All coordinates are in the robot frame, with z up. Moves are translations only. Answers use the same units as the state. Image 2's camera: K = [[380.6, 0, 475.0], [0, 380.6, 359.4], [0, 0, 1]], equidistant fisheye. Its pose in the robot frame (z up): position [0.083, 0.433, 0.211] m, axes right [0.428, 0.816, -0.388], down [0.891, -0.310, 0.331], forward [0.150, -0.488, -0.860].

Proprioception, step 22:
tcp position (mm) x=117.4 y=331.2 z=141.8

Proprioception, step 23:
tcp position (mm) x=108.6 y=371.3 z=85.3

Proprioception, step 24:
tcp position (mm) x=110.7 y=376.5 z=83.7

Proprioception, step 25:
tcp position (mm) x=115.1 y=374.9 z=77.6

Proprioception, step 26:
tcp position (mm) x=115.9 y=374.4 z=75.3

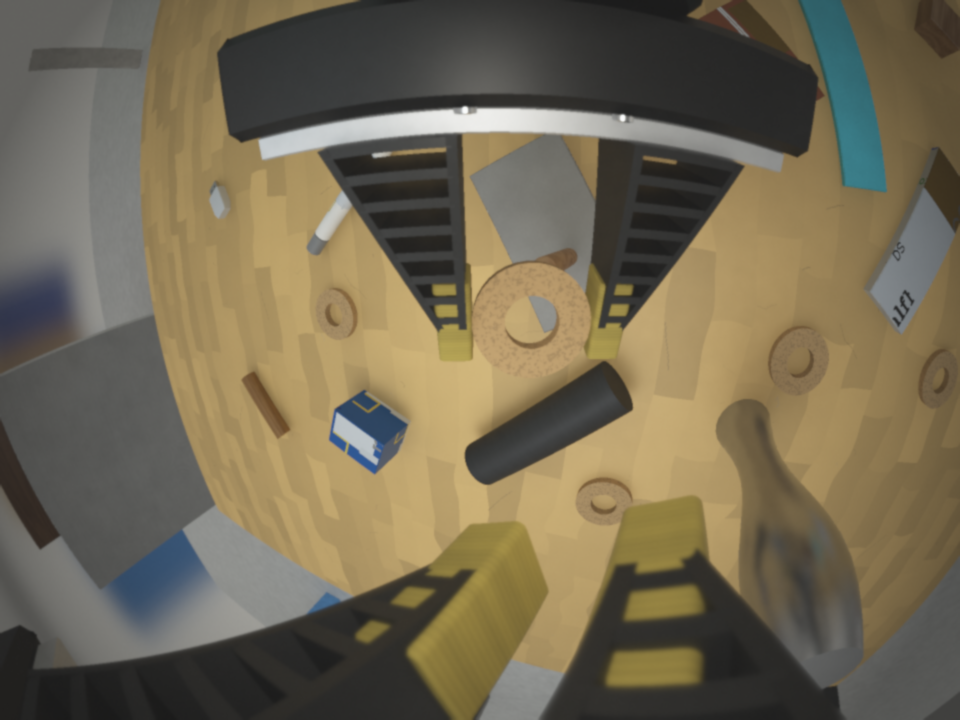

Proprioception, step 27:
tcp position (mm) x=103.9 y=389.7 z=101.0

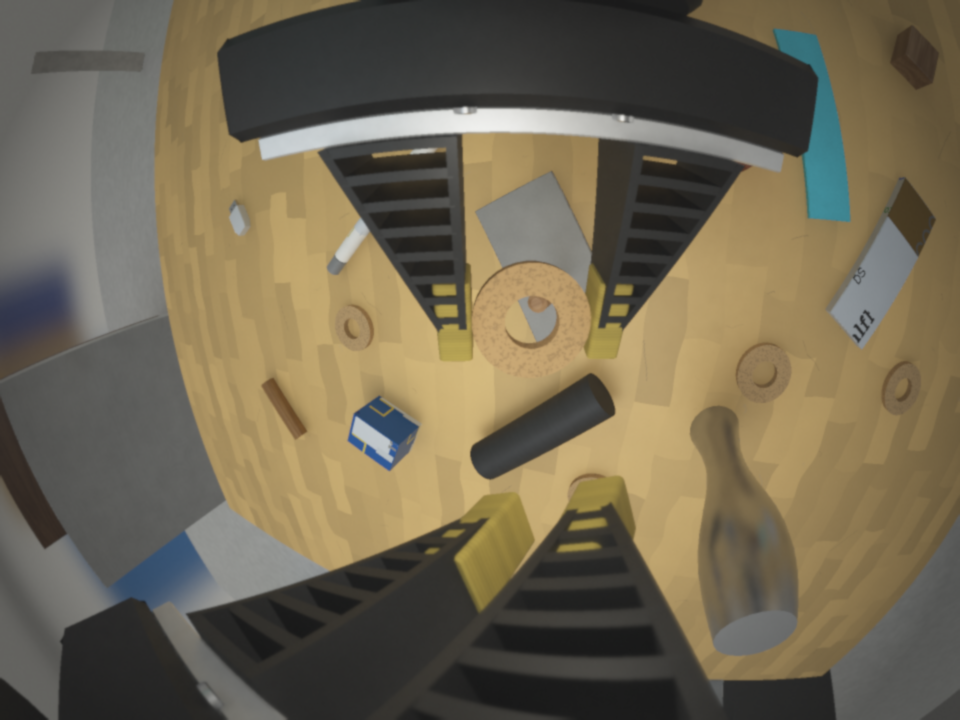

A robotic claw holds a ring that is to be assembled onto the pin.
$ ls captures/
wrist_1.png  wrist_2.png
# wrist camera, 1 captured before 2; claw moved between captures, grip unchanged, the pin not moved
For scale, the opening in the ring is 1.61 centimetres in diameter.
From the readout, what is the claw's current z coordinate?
101.0 mm
